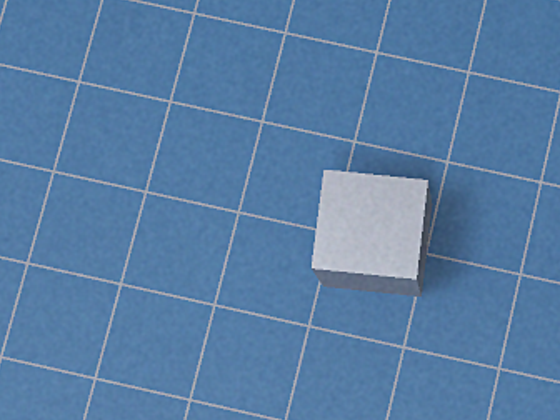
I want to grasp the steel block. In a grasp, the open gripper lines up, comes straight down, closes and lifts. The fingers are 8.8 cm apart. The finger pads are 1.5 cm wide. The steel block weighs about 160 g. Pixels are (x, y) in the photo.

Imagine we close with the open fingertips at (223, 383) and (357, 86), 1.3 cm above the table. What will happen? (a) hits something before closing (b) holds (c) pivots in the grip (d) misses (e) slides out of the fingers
e
